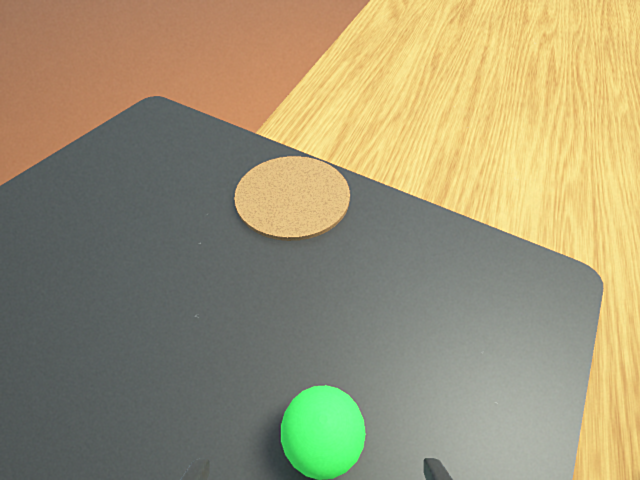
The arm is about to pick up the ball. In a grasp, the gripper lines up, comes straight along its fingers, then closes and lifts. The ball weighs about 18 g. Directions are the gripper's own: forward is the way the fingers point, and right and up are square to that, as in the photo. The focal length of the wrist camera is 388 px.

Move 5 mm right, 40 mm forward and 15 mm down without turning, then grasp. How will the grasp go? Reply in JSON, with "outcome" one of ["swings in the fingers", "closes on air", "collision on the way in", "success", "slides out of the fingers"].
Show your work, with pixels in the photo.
Open fingertips: (246, 437) and (409, 437)
Their height above the table: 20 mm
Way in: clear.
The fingers overlap it by 16 mm from their tips.
Width at the pads: 37 mm
Once gripped, the pads press on it about 10° from head-on.
Weight: about 18 g
Center of mass: (322, 430)
The pads can hold that.
Answer: {"outcome": "success"}
